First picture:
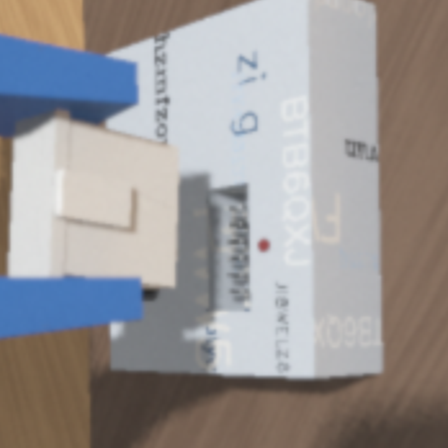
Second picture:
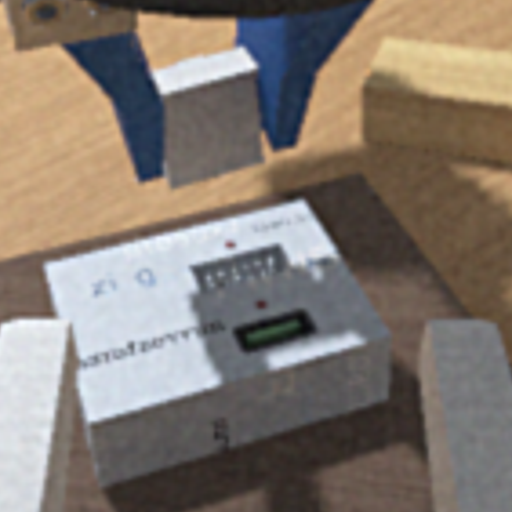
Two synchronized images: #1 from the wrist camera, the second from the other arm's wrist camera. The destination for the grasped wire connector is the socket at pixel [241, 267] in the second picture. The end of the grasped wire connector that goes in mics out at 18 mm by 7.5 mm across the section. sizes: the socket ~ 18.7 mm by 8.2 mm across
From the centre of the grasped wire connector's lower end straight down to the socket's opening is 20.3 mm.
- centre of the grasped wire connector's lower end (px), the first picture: (158, 219)
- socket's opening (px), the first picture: (228, 249)
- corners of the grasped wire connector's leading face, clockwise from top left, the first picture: (140, 155), (181, 146), (176, 287), (136, 289)
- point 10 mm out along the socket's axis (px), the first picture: (180, 246)
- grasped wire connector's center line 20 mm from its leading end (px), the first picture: (36, 198)
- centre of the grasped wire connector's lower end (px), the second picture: (212, 166)
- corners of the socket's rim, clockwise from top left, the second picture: (188, 266), (279, 242), (294, 268), (201, 293)
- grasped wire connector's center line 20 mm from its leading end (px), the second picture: (198, 74)
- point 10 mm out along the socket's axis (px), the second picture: (239, 226)
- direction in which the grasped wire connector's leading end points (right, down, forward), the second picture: [0.11, 0.83, 0.54]
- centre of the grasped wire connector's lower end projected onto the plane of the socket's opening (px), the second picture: (218, 251)
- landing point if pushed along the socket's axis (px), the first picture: (259, 227)
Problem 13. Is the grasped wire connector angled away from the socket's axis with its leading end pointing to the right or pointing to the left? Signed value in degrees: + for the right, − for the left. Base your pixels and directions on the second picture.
4
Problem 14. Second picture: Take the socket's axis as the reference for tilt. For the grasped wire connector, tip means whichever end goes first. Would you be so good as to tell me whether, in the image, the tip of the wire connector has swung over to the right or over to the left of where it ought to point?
It has swung 4° over to the right.
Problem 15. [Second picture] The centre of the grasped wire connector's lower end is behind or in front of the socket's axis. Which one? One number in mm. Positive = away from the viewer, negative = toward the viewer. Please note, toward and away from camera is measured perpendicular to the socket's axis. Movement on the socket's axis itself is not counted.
5.1
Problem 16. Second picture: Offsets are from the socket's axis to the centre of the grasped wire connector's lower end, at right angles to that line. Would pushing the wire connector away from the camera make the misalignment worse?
Yes
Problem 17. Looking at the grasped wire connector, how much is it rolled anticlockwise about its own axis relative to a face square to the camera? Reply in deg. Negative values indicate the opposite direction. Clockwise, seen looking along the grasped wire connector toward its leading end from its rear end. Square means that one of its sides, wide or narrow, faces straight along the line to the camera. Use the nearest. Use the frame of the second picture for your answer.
12
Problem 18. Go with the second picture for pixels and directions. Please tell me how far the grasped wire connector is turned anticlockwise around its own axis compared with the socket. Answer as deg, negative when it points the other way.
0
